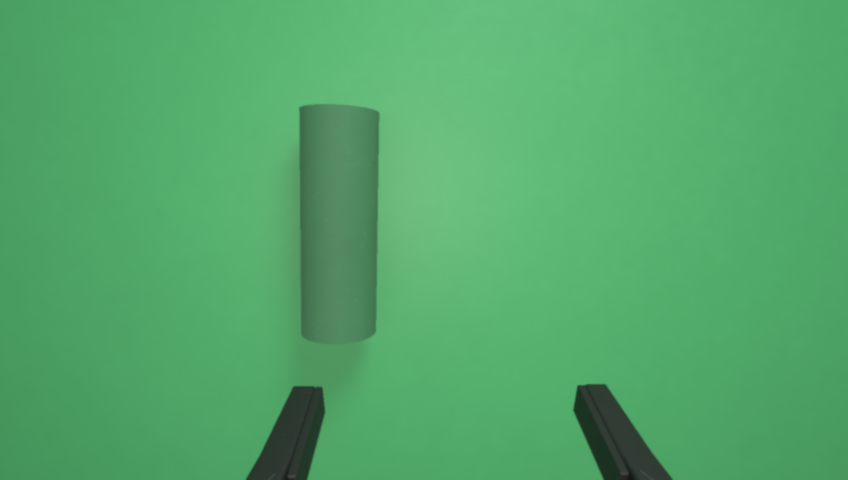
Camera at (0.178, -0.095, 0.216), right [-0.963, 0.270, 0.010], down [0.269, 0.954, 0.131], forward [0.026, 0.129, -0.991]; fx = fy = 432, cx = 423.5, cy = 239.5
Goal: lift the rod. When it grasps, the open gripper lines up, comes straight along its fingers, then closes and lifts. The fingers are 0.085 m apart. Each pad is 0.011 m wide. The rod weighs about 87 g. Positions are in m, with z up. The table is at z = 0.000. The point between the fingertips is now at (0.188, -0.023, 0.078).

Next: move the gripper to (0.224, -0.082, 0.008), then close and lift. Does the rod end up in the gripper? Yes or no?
Yes
